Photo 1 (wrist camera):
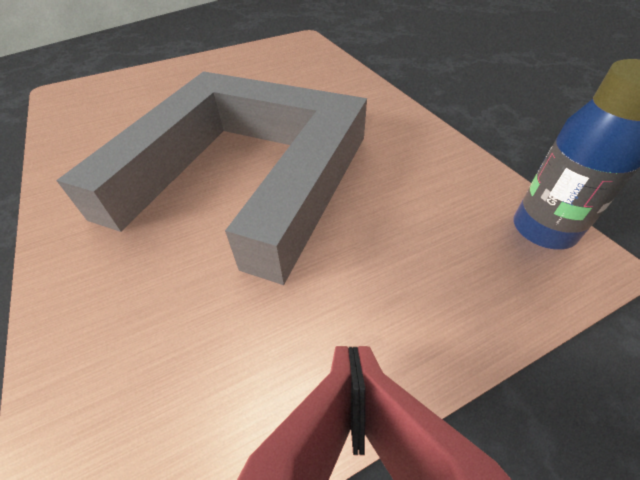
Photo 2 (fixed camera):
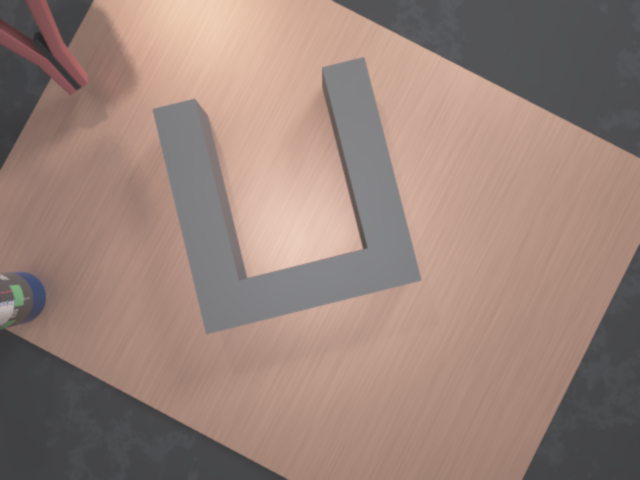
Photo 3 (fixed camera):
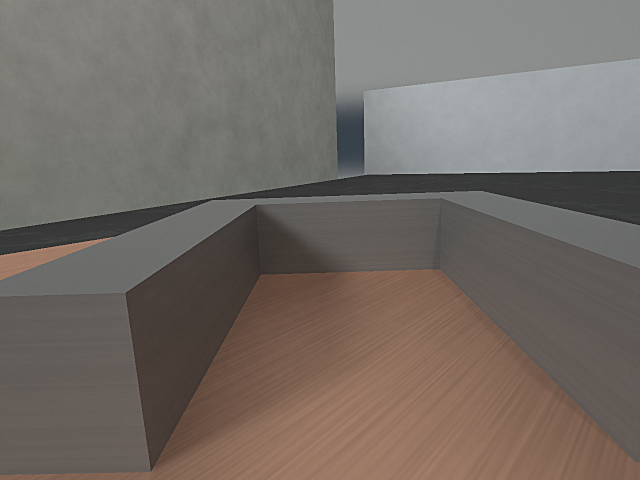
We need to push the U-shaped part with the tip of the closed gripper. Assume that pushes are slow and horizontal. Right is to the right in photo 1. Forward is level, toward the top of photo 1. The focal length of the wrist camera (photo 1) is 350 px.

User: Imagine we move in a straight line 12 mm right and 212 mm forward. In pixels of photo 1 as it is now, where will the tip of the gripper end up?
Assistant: (351, 110)

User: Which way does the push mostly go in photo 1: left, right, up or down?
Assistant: up

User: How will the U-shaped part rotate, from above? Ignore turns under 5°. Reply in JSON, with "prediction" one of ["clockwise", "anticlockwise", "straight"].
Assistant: {"prediction": "anticlockwise"}

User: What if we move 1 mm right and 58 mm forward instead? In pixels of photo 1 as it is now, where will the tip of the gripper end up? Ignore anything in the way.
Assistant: (347, 261)

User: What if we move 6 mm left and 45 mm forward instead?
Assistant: (334, 283)
